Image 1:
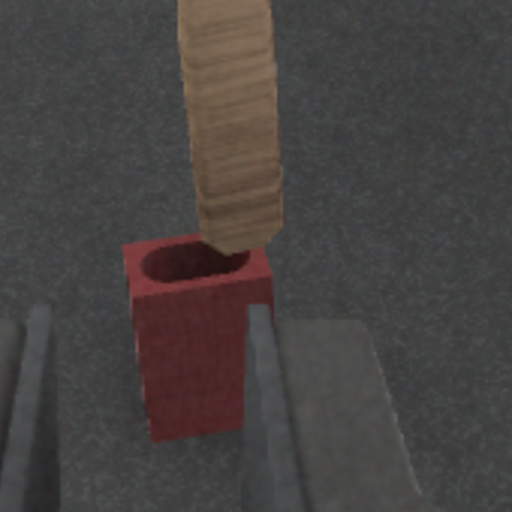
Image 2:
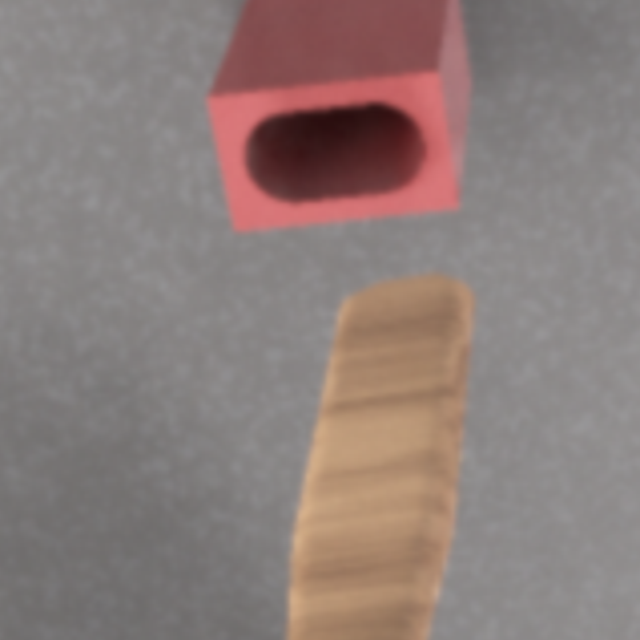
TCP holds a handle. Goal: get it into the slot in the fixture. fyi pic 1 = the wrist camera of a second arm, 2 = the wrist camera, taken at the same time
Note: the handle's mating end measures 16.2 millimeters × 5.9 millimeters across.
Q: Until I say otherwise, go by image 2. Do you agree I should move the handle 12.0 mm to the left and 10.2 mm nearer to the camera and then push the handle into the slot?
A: No. Tilt the handle's rear end 3 degrees nearer to the camera, pivoting on its leading end. Roll it 4 degrees clockwise, as seen from its rear end. Then make that move, and slide it straight in.
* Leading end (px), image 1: [243, 245]
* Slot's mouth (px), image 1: [195, 259]
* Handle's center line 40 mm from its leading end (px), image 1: [228, 66]
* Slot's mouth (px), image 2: [334, 153]
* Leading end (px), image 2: [409, 290]
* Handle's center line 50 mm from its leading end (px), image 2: [370, 553]
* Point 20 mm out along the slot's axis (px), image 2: [317, 225]
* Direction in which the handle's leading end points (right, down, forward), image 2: [0.06, -0.53, 0.84]
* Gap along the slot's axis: 12.0 mm
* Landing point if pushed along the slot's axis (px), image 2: [415, 244]
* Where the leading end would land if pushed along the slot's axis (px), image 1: [246, 293]
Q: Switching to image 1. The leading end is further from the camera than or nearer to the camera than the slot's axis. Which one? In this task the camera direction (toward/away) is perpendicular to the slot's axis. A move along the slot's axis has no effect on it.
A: Nearer
